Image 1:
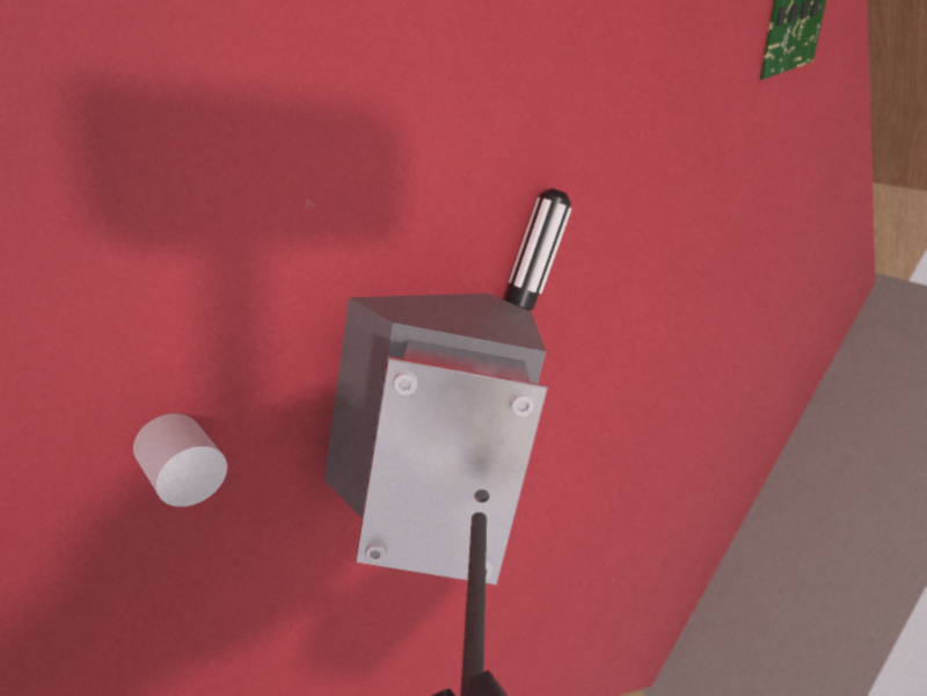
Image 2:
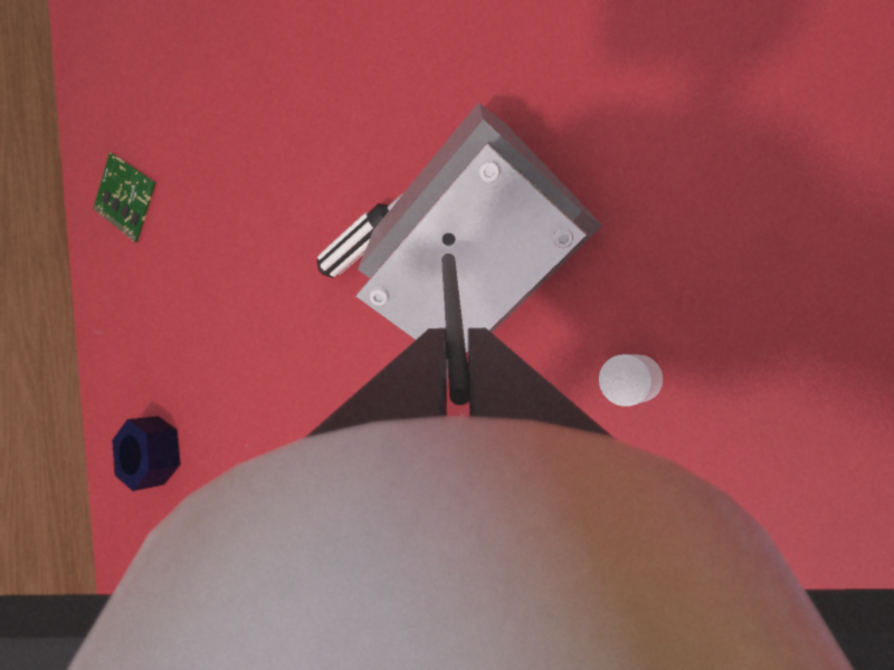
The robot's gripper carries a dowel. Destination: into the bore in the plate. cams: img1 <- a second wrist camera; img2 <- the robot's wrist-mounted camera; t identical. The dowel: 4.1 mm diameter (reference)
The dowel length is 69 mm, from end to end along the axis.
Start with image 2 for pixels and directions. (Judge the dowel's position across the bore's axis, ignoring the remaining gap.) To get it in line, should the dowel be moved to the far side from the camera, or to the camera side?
To the camera side, 1.8 mm.
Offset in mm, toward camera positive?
-1.8 mm
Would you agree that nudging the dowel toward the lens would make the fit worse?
No
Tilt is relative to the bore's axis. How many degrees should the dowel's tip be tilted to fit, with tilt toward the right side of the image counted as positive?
3°
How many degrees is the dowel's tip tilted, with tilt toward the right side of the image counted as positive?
-3°
